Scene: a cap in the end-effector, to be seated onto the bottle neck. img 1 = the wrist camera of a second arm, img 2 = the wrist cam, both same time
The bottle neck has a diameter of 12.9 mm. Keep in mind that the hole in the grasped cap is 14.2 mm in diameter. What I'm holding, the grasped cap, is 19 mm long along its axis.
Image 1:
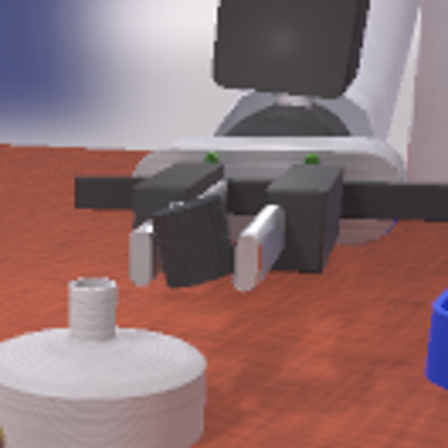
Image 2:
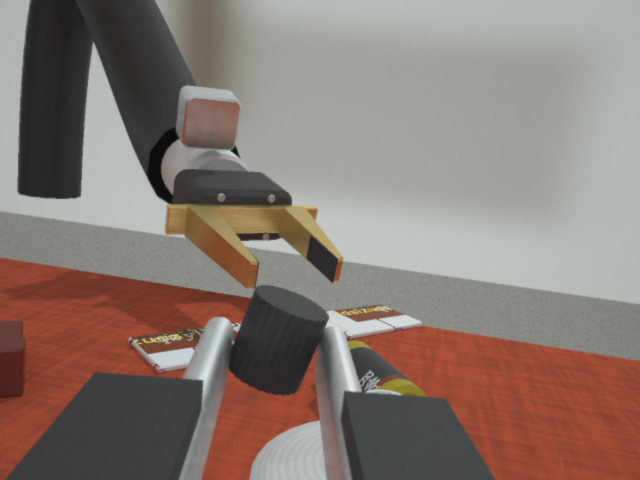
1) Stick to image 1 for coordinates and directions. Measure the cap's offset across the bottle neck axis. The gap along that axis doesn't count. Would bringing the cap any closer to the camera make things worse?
Yes
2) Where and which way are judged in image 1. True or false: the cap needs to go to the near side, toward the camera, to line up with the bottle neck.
False
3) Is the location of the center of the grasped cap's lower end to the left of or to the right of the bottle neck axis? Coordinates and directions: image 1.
Right
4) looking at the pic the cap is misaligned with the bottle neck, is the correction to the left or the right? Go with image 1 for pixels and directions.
to the left
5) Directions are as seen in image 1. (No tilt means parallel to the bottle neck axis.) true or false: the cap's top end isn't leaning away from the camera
false
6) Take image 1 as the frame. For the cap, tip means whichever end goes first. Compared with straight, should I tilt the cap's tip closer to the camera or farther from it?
Farther from the camera.
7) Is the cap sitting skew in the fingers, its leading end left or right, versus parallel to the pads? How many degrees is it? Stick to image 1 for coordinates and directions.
Right, 16 degrees
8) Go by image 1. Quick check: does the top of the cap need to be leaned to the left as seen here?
No.
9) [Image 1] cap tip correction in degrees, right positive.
-15
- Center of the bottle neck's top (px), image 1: (92, 283)
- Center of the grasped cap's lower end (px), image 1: (202, 277)
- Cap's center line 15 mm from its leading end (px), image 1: (188, 221)
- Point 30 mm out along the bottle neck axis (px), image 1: (92, 171)
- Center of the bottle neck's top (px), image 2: (386, 401)
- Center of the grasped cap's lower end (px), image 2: (263, 373)
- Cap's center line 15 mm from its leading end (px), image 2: (286, 317)
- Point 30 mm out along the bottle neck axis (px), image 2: (403, 281)
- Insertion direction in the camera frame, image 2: [-0.11, 0.98, 0.17]
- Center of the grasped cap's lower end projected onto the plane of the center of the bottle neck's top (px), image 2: (261, 388)
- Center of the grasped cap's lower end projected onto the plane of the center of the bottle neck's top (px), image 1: (202, 292)
